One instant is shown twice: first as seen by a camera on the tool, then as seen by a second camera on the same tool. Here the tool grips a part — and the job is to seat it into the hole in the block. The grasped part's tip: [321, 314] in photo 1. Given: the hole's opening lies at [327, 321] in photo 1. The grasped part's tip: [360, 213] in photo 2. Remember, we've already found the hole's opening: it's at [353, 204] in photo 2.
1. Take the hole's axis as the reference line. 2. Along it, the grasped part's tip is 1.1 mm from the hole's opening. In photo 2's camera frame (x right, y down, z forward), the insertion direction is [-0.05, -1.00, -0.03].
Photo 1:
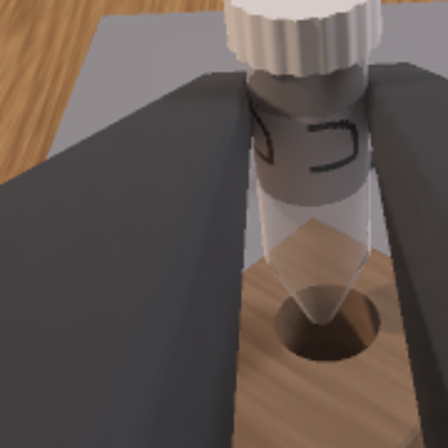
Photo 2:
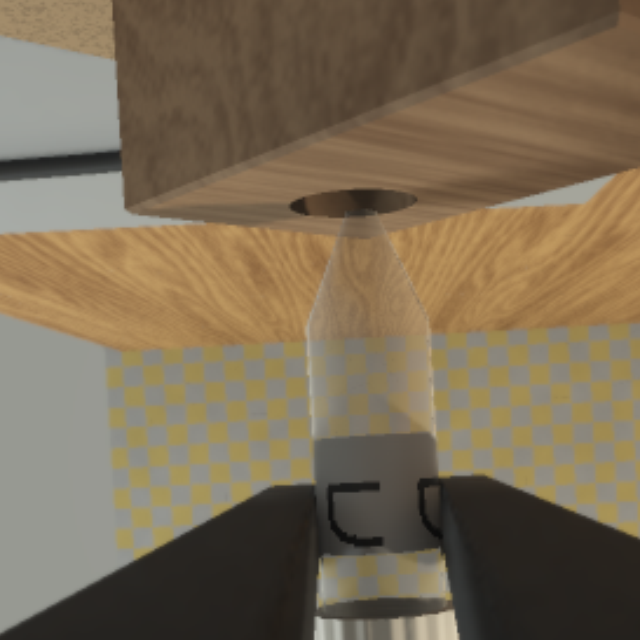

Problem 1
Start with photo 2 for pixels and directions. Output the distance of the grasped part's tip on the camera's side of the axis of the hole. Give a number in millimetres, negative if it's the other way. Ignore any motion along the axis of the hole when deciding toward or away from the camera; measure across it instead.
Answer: -0.3

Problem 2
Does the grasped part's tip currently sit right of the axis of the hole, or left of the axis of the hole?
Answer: Right

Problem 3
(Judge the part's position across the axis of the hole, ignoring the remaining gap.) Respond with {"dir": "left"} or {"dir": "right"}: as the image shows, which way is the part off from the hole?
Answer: {"dir": "right"}

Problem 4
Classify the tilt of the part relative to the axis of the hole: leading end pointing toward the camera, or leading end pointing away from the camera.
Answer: Away

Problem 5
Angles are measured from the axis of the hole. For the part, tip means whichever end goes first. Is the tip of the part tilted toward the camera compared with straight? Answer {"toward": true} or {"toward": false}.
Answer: {"toward": false}

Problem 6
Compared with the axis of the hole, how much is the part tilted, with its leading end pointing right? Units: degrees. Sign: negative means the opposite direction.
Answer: 0
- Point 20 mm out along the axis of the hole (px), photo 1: [322, 222]
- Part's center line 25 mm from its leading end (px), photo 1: [313, 191]
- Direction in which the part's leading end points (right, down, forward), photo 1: [0.06, 0.85, 0.52]
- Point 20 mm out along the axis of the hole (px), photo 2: [361, 358]
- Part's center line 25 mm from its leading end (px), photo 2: [372, 404]
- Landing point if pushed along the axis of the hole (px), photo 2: [360, 204]
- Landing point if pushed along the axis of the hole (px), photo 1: [321, 320]
